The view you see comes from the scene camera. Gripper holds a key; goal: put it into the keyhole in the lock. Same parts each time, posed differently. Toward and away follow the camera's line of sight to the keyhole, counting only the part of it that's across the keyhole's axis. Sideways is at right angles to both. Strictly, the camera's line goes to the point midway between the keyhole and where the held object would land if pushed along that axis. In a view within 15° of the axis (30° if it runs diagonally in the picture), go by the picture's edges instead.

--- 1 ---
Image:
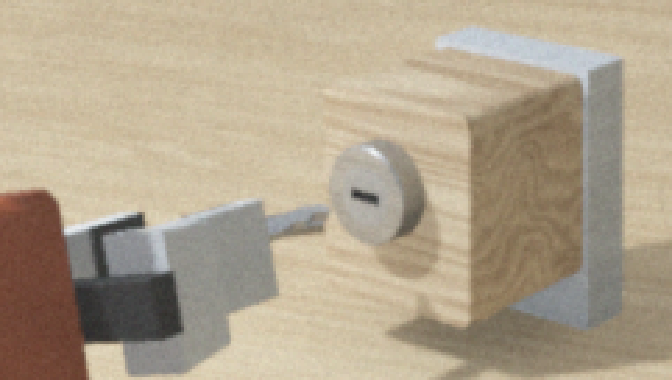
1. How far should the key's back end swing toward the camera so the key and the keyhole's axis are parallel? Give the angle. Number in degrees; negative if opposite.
0.2

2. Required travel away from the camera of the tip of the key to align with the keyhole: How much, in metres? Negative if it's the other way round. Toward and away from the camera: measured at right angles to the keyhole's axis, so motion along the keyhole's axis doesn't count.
-0.0015

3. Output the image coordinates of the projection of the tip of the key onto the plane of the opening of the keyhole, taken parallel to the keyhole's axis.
[359, 196]

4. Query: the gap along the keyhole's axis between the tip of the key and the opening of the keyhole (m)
0.0107

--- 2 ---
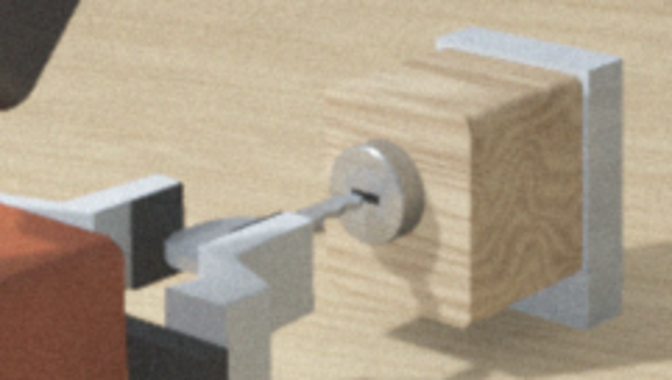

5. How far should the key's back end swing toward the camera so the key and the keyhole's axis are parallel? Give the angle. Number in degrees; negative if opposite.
0.0

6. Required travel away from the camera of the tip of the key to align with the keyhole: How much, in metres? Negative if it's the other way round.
0.0000

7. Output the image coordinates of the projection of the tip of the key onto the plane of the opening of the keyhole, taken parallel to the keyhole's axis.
[365, 196]

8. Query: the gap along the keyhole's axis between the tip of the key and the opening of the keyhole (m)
0.0022

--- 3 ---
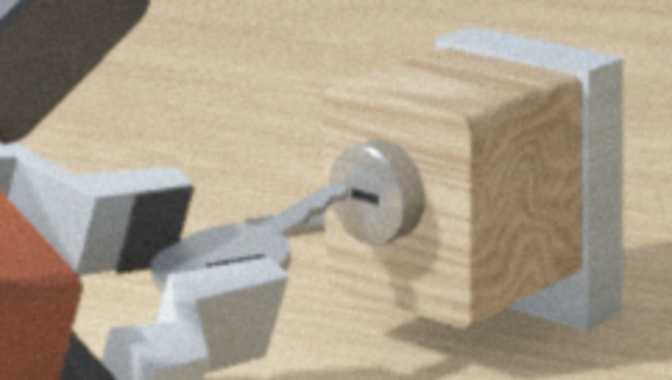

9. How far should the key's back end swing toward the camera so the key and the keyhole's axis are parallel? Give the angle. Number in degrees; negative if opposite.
6.0

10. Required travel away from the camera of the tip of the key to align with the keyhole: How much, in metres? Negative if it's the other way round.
-0.0045

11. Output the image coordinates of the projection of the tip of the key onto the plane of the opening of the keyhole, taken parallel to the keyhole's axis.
[346, 187]

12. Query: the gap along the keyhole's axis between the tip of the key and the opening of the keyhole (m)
0.0007

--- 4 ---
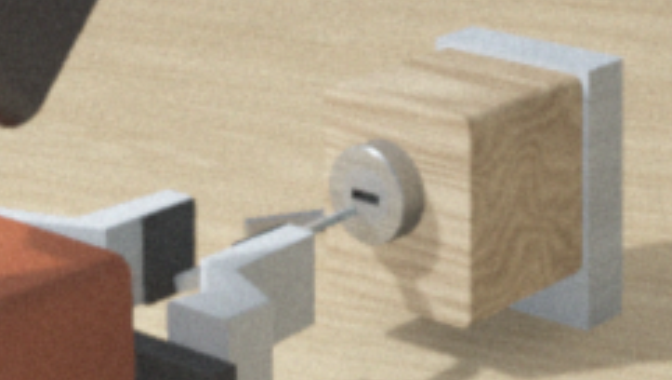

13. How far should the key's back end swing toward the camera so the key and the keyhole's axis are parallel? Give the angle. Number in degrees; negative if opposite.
-4.4

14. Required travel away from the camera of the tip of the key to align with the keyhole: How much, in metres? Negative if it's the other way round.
-0.0037

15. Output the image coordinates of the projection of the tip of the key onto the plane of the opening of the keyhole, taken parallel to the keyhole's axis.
[356, 209]

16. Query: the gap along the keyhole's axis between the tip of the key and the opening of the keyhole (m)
0.0012

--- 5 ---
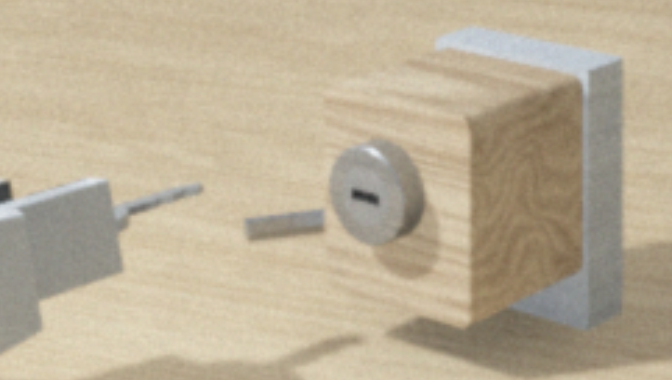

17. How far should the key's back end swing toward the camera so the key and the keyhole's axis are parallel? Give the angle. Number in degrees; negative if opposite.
5.3

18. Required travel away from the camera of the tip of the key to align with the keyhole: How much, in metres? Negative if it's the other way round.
-0.0293

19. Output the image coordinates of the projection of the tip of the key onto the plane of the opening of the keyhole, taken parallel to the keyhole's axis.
[256, 167]

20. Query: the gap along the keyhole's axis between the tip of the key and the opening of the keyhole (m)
0.0176

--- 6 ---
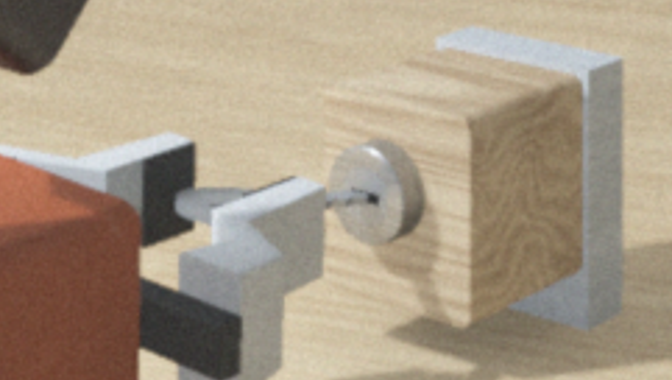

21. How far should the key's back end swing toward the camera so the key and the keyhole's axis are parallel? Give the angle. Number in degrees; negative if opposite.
-5.6

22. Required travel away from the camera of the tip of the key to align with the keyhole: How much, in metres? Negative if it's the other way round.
0.0000

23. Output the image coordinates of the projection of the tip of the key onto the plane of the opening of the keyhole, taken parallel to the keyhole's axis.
[365, 197]

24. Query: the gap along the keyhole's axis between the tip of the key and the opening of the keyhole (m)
0.0003

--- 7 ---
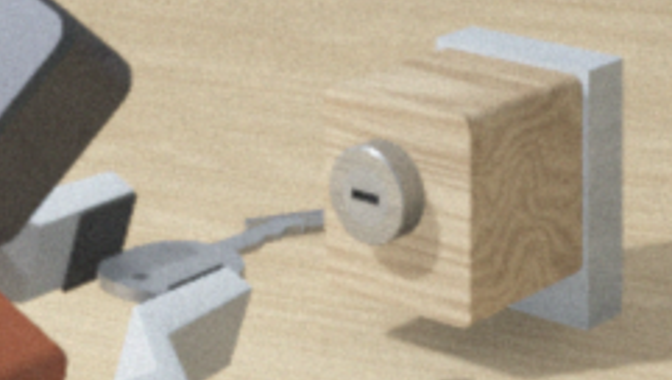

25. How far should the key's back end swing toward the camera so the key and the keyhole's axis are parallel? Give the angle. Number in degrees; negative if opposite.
-0.1

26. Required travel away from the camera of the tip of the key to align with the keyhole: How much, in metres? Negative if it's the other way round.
0.0000

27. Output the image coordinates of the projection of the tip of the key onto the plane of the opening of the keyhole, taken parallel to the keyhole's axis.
[365, 196]

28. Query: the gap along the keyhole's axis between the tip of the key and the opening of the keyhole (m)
0.0203
